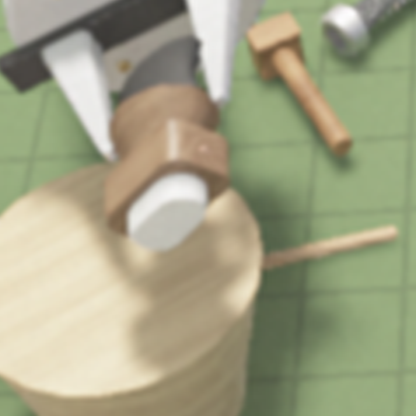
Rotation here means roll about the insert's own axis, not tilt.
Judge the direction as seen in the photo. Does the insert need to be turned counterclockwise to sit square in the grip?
no
